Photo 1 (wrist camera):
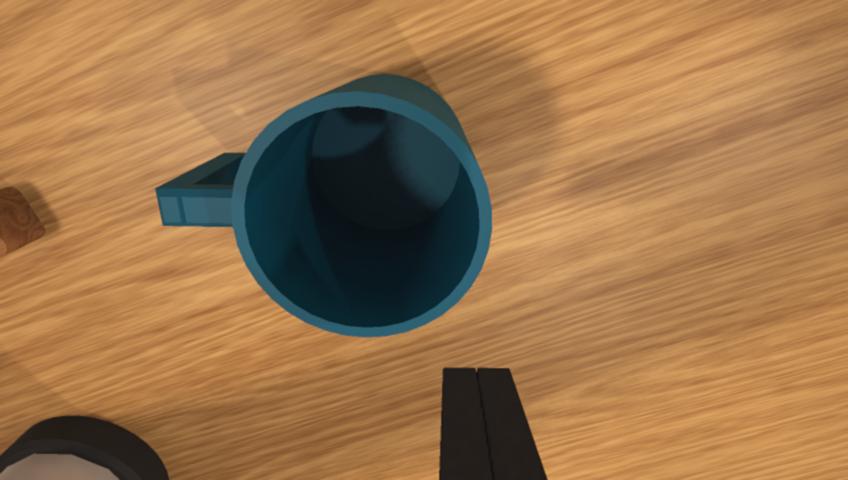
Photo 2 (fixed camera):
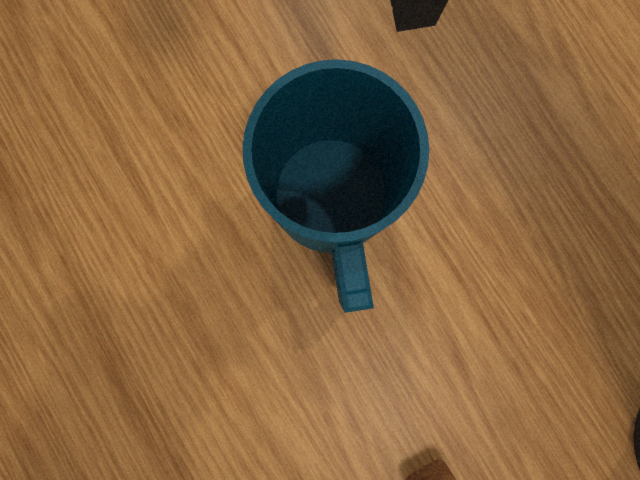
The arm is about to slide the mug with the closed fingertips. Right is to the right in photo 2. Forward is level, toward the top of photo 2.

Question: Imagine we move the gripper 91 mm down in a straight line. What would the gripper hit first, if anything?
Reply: The mug
